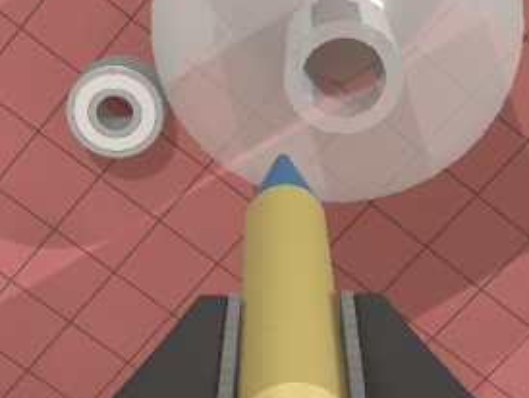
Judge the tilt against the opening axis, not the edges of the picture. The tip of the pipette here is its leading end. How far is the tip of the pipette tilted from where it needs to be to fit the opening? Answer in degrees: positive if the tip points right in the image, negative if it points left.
-2°

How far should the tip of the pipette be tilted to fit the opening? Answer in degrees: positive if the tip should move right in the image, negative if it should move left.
+2°

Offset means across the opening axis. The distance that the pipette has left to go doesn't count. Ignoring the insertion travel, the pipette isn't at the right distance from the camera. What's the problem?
It's too far from the camera.

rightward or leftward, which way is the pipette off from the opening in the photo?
leftward

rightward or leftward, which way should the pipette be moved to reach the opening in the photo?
rightward

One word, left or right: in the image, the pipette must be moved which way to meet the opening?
right
